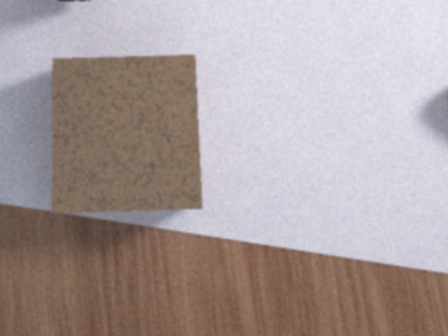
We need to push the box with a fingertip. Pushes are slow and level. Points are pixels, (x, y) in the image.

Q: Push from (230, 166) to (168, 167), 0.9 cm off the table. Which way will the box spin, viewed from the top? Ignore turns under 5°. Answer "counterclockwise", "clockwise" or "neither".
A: clockwise

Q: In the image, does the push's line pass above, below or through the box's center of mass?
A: Below it

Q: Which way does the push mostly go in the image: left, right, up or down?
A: left
